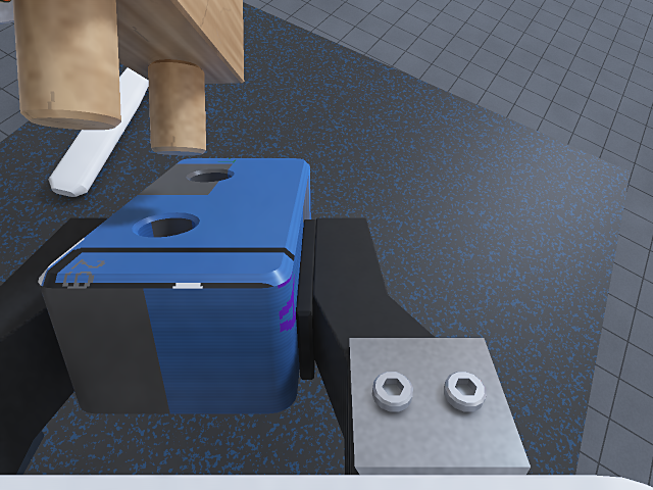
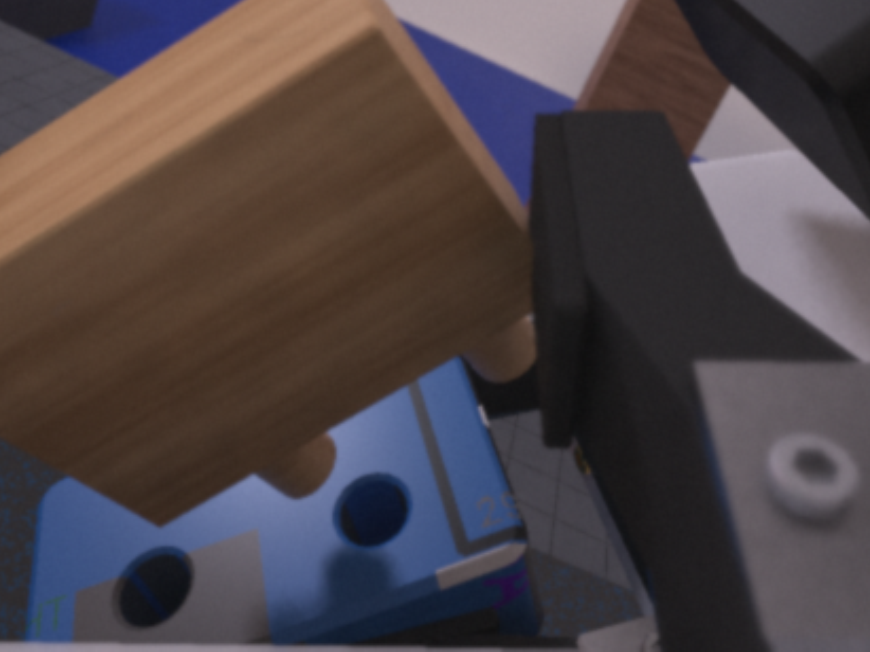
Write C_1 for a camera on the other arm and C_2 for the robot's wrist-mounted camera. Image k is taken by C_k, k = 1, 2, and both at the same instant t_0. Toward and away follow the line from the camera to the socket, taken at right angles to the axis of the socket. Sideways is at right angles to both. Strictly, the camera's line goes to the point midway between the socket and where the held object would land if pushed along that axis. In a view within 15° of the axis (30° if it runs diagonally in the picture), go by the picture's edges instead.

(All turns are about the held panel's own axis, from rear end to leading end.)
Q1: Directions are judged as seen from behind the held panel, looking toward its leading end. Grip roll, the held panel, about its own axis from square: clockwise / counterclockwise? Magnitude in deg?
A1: counterclockwise, 18 degrees
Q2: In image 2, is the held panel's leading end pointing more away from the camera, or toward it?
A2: away
